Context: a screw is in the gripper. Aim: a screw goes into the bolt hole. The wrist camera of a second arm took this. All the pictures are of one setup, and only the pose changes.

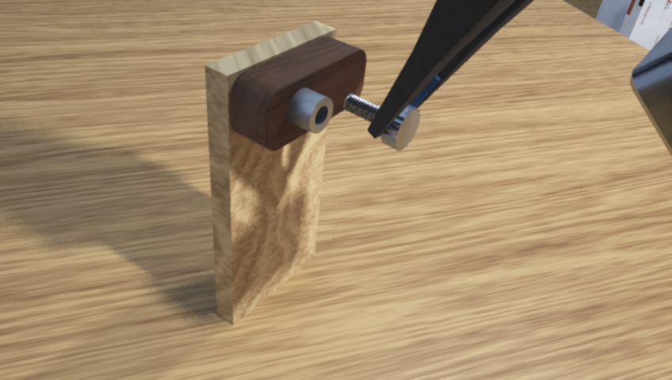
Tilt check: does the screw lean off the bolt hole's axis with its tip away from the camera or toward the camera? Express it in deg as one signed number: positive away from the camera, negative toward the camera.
0

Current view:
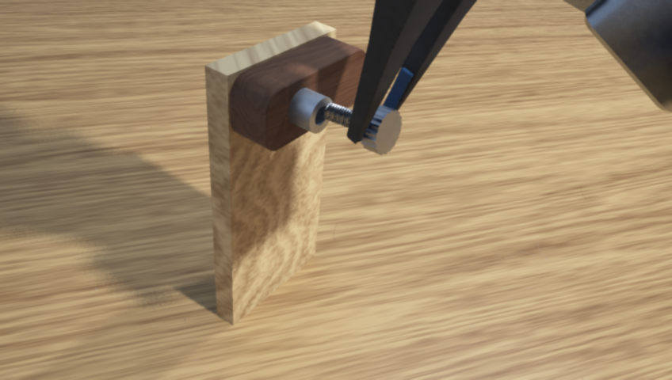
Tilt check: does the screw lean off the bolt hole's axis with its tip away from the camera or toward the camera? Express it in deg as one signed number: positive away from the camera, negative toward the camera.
+5

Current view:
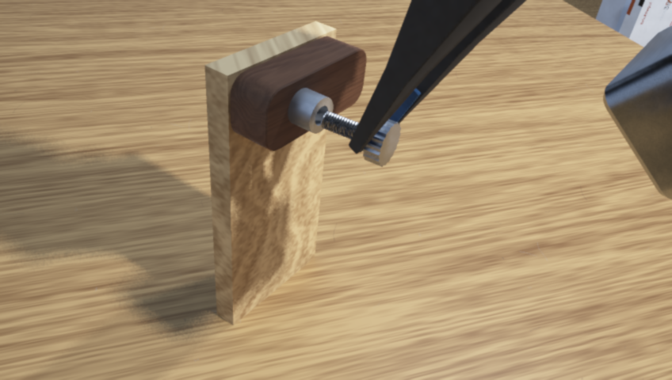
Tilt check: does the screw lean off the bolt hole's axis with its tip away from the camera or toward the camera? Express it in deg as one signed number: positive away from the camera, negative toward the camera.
-4

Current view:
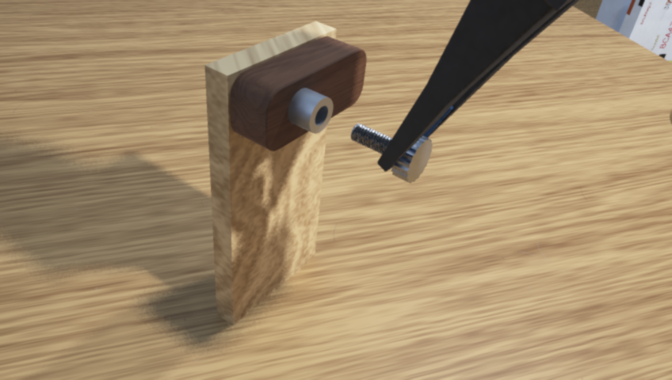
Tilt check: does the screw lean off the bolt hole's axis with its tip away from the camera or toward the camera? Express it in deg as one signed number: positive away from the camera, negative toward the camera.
0

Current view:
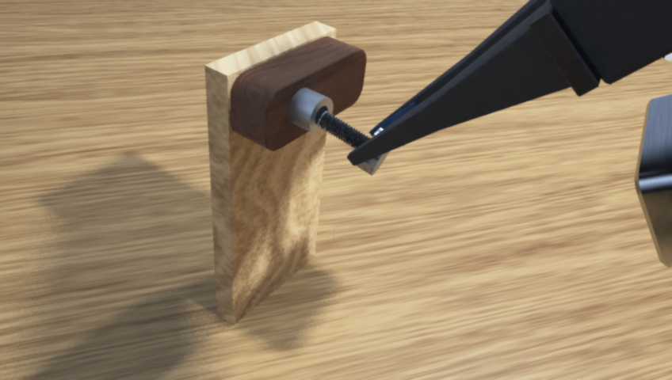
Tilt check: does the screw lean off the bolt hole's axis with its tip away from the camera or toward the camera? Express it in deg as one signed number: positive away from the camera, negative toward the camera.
-16
